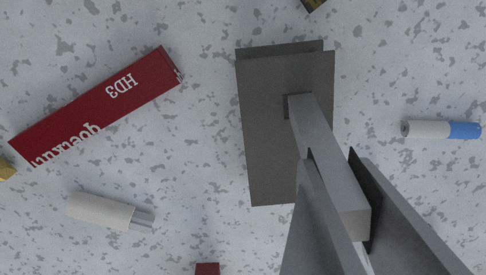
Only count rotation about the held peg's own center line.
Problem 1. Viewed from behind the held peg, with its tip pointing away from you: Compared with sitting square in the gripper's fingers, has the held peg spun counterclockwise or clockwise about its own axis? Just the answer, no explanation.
Counterclockwise
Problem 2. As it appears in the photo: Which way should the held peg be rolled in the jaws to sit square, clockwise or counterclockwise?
Clockwise
